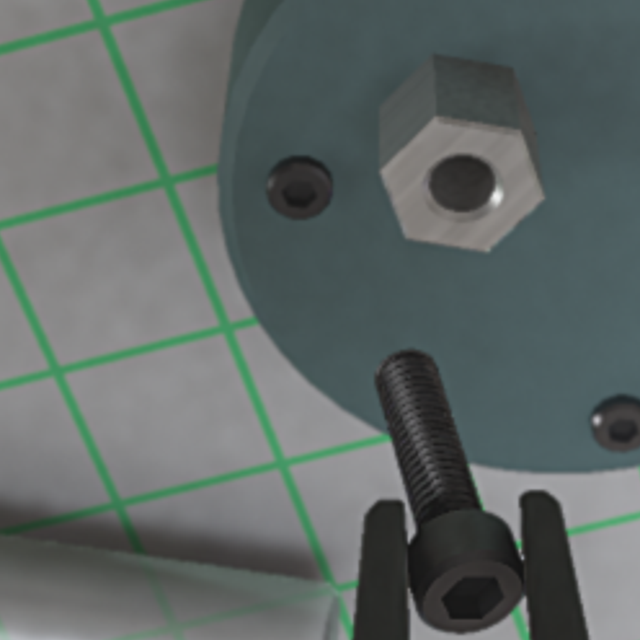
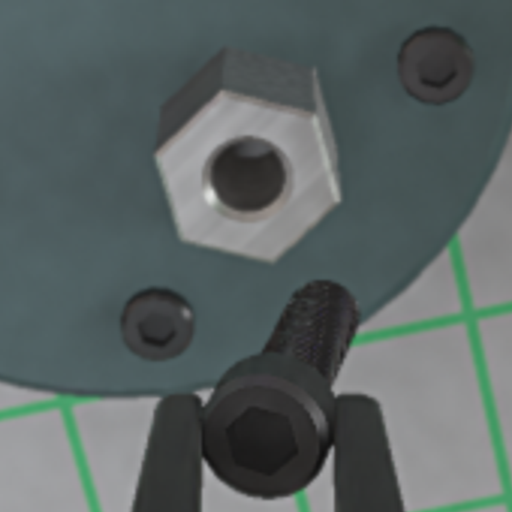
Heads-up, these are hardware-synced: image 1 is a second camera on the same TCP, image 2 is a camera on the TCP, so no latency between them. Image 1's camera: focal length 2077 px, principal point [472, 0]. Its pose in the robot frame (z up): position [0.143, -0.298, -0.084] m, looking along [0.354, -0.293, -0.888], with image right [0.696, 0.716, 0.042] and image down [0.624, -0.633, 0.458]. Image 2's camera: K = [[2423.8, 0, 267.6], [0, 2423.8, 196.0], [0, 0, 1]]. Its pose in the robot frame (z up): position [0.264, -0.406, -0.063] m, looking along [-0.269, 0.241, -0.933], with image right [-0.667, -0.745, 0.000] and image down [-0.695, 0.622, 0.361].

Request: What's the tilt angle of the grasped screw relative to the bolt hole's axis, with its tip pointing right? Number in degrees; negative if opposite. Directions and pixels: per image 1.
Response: -10
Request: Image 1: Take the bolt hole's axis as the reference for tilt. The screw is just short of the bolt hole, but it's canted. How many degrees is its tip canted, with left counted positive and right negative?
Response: +10°
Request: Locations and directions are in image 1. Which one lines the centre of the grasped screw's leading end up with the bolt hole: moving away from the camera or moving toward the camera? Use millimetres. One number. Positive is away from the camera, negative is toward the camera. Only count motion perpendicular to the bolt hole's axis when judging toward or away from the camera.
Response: -0.1
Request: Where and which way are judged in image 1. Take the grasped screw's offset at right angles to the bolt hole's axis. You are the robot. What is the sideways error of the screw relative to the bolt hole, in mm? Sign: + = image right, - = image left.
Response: -5.3 mm
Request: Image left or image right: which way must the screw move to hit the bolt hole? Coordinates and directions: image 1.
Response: Image right
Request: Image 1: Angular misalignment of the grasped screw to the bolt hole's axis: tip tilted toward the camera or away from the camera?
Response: toward
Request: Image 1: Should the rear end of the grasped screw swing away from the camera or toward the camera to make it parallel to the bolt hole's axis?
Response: toward
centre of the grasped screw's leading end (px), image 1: [405, 372]
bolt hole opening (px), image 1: [462, 187]
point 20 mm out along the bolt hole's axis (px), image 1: [472, 327]
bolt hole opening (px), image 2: [247, 179]
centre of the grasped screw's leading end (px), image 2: [324, 313]
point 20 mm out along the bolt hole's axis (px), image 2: [245, 283]
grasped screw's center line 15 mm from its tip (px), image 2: [284, 393]
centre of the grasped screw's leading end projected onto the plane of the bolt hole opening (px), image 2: [317, 179]
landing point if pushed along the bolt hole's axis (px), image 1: [401, 192]
